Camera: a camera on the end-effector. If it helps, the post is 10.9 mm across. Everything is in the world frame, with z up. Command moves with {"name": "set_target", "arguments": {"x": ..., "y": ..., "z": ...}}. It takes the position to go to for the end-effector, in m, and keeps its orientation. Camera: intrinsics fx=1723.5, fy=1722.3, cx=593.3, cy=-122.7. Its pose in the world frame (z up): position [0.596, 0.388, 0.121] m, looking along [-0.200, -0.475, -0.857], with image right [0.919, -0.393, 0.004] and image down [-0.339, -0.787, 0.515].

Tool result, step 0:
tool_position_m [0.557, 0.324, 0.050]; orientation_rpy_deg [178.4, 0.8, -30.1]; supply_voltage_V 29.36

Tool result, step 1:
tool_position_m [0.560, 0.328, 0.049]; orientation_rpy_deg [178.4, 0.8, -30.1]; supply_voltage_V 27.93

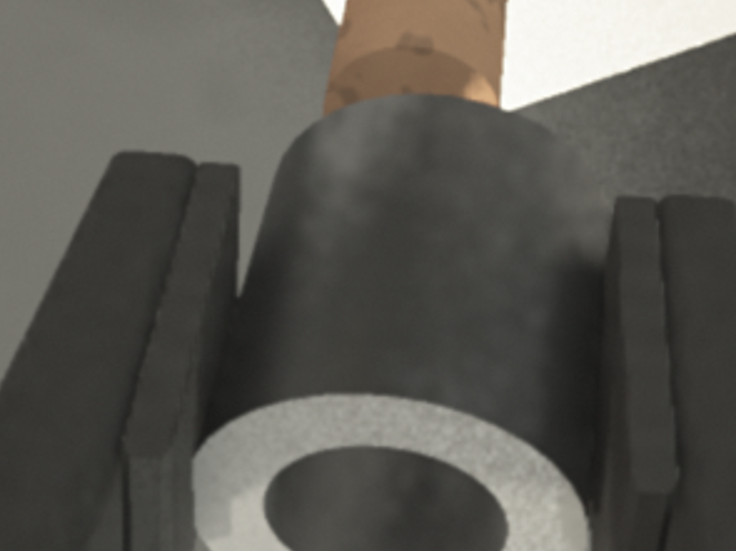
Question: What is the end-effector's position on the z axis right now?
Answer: 0.049
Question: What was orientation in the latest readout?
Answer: [178.4, 0.8, -30.1]
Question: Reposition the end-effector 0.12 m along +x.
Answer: {"name": "set_target", "arguments": {"x": 0.680, "y": 0.328, "z": 0.049}}
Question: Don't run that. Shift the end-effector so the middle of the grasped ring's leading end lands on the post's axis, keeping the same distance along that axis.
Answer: {"name": "set_target", "arguments": {"x": 0.559, "y": 0.331, "z": 0.049}}
